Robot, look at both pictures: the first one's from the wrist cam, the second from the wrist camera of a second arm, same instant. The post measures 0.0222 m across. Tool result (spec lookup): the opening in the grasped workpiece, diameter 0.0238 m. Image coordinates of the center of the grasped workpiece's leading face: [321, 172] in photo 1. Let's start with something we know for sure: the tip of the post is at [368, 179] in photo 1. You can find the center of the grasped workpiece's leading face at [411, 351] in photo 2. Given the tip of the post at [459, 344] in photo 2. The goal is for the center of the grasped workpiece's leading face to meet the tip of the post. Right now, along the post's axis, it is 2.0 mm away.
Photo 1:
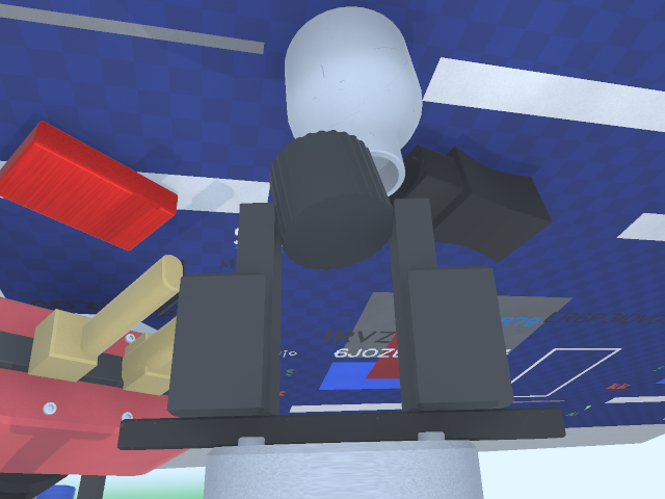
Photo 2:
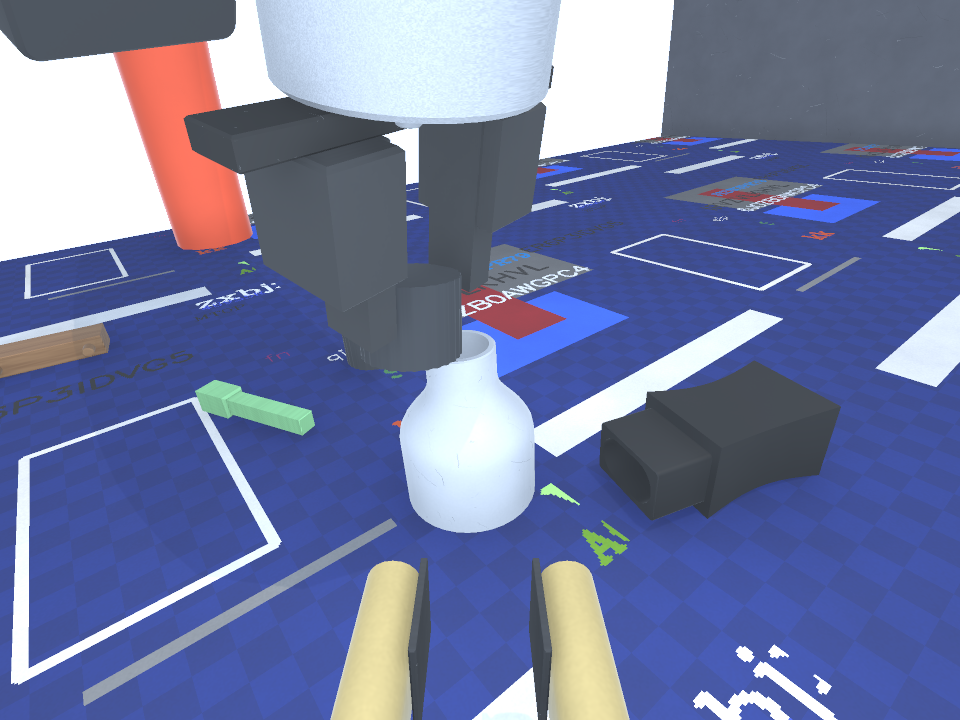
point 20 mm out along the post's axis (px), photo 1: [378, 232]
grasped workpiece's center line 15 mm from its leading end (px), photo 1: [333, 212]
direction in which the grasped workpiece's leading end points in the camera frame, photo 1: [-0.22, -0.78, 0.59]
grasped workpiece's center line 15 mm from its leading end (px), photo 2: [409, 302]
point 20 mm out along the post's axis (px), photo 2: [453, 282]
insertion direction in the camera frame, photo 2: [0.06, 0.88, 0.48]
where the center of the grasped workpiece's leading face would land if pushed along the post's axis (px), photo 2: [412, 357]
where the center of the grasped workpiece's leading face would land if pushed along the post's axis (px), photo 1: [320, 167]
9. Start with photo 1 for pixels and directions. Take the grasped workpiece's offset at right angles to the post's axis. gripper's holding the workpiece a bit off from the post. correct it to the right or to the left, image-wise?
to the right
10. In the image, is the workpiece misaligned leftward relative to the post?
Yes
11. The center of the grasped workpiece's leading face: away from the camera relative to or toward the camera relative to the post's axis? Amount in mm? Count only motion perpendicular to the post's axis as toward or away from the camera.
7.8 mm toward
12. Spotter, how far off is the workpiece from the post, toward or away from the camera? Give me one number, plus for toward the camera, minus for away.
+7.8 mm
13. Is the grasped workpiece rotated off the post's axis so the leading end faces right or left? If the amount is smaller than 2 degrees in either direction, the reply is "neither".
left
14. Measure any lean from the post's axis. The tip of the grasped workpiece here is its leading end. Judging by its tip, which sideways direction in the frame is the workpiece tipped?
Left
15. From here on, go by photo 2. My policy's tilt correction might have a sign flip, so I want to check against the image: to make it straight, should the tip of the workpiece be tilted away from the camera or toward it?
The tip should be tilted away from the camera.
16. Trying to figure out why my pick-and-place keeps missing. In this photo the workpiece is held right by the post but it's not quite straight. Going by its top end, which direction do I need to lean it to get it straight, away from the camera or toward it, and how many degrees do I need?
Toward the camera, 5.6°
